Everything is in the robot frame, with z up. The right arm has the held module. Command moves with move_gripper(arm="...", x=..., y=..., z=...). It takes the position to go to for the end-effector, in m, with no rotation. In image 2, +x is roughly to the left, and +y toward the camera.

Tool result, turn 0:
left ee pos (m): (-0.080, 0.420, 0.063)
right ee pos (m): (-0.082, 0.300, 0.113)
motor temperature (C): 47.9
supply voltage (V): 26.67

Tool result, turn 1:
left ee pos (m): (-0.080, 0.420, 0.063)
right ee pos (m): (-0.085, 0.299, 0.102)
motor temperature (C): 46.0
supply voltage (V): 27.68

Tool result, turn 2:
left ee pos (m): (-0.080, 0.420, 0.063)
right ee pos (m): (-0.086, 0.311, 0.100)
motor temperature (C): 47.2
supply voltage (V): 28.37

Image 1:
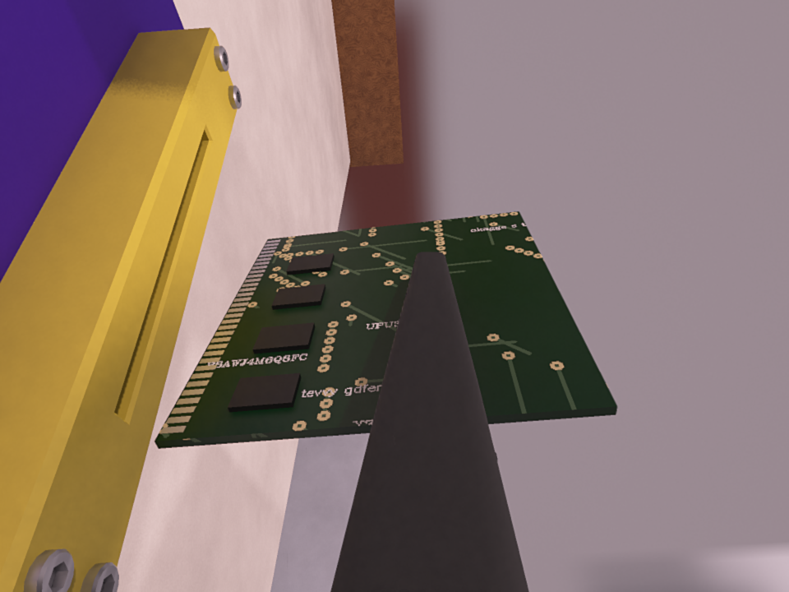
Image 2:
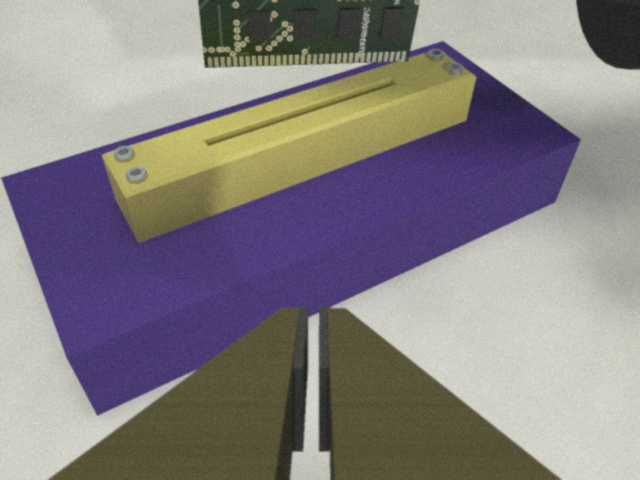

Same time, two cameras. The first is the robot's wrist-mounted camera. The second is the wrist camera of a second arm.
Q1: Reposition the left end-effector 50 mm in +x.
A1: move_gripper(arm="left", x=-0.030, y=0.420, z=0.063)

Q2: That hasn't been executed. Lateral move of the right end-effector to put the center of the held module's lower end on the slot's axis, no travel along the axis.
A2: move_gripper(arm="right", x=-0.084, y=0.326, z=0.100)
